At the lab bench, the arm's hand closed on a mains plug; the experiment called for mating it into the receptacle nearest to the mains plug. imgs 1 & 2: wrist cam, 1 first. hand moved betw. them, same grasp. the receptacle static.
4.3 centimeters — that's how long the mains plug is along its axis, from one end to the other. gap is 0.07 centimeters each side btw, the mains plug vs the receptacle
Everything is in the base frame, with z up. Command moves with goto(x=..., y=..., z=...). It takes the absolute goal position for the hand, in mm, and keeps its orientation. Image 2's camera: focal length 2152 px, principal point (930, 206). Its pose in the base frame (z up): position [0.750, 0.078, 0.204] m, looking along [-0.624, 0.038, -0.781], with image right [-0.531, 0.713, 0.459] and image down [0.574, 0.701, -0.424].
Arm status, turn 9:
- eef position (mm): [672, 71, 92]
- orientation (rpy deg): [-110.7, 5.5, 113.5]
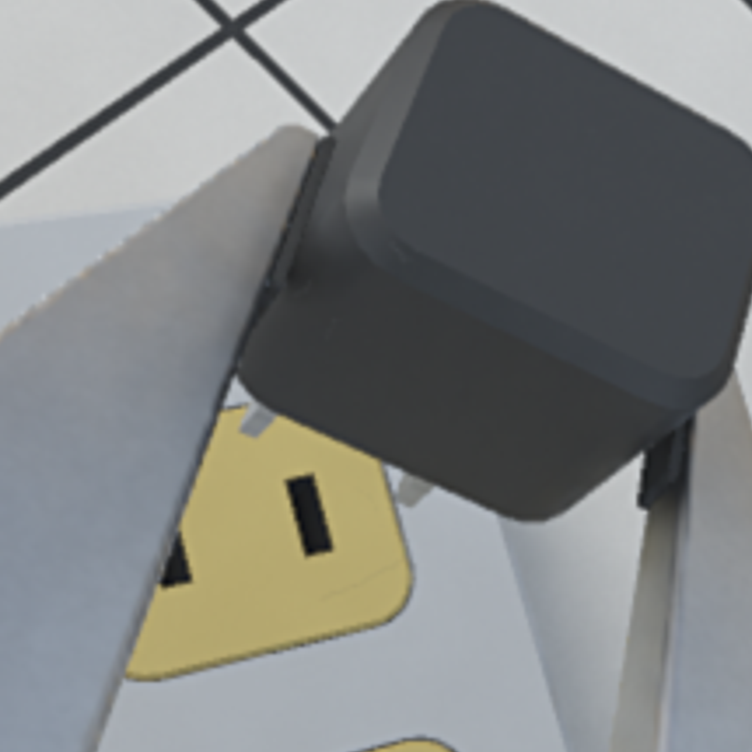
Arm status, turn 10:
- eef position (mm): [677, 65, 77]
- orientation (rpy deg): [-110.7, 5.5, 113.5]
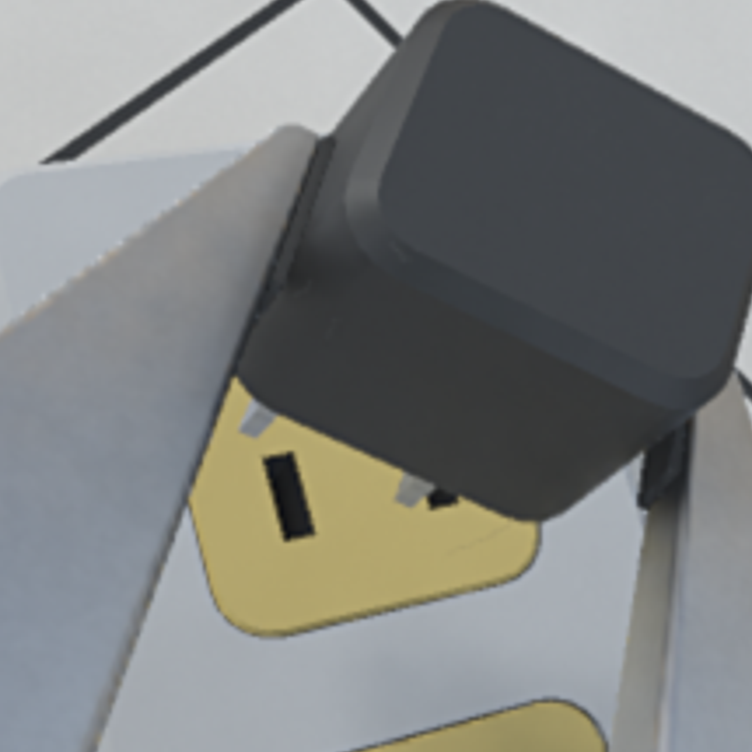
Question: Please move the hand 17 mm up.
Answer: goto(x=677, y=65, z=94)

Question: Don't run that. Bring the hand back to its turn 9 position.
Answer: goto(x=672, y=71, z=92)
